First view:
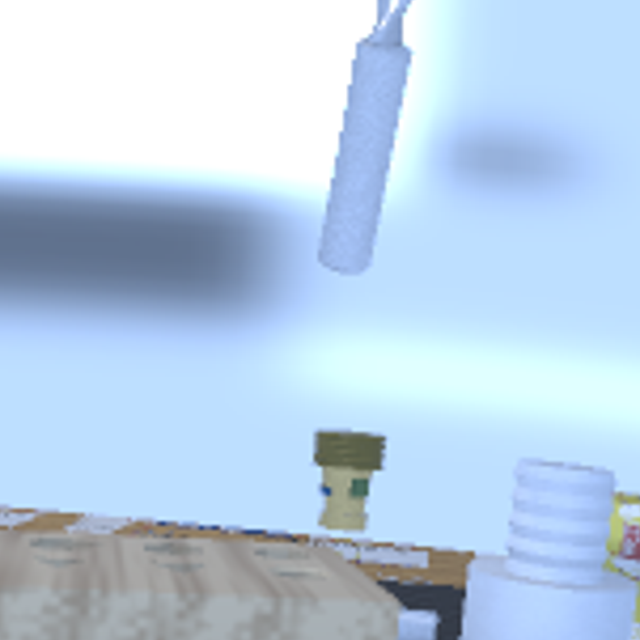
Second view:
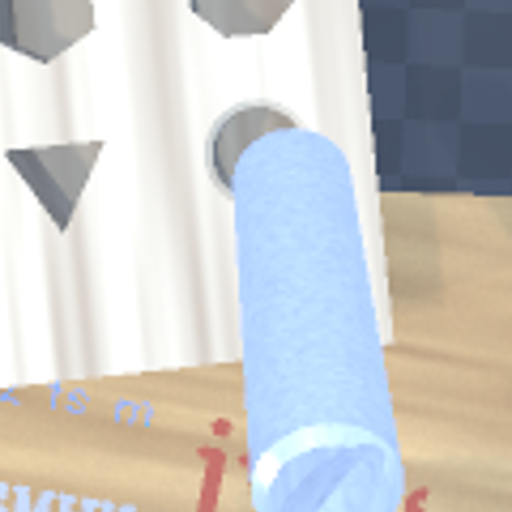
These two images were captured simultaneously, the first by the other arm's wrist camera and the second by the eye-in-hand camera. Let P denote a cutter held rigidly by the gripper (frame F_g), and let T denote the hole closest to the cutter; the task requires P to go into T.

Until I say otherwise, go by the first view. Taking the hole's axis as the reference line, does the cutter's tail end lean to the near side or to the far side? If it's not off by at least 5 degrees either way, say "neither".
Near side
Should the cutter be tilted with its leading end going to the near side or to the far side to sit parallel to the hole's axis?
Near side
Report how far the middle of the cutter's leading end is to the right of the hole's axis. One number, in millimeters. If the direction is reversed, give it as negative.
3.7
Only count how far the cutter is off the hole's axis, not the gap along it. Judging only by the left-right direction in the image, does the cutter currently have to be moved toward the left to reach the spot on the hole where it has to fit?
Yes
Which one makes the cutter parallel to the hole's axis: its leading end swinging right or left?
Right
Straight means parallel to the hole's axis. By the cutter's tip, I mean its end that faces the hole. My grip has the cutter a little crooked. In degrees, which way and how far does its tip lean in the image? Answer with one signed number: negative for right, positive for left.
6°
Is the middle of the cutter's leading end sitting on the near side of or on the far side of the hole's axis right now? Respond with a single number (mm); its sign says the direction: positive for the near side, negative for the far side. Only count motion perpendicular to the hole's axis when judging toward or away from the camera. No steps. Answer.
-0.4
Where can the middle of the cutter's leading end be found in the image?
(342, 265)
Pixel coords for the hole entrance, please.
(300, 572)
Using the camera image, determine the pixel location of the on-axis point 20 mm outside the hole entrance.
(308, 483)
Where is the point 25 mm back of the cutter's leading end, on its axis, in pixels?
(363, 158)
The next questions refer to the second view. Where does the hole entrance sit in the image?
(258, 153)
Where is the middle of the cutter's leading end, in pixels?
(291, 175)
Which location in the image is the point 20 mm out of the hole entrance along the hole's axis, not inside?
(257, 158)
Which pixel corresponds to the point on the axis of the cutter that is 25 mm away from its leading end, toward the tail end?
(307, 312)
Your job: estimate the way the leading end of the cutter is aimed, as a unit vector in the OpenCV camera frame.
[-0.11, -0.43, 0.89]
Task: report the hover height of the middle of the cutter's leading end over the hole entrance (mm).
68.7
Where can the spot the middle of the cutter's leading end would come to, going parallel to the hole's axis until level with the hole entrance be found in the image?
(286, 153)
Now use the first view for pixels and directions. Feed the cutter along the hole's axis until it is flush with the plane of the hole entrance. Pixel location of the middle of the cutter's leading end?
(317, 573)
